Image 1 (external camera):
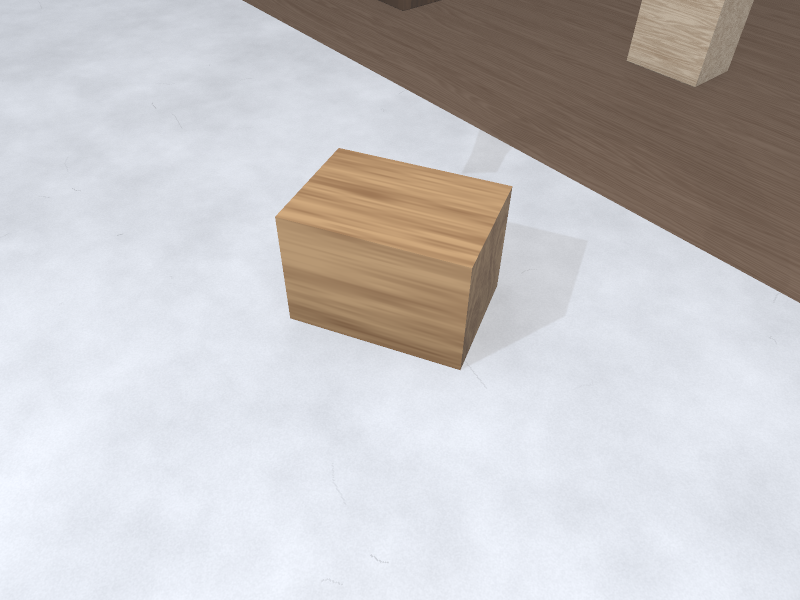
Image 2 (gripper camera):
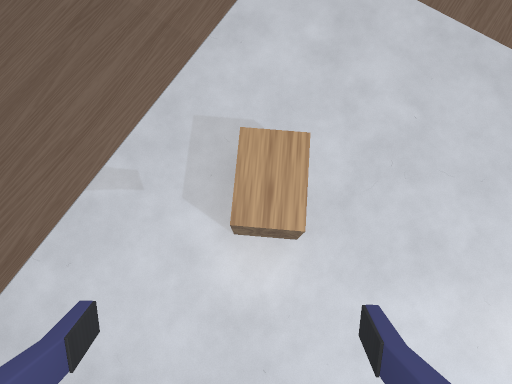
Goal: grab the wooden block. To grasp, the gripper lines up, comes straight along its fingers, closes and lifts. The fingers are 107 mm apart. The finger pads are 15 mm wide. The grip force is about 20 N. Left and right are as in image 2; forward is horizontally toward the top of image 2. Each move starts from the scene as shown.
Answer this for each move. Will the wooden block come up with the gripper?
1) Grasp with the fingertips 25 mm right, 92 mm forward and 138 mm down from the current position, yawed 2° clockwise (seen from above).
Yes.
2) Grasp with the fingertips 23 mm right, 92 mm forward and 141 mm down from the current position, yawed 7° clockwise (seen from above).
Yes.
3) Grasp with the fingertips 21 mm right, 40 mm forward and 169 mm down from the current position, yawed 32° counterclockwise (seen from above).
No.
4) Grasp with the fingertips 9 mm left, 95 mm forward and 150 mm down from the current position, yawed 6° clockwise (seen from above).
No.
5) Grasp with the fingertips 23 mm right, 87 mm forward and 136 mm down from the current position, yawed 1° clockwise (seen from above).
Yes.
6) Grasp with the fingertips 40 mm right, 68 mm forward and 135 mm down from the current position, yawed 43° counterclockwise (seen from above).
No.
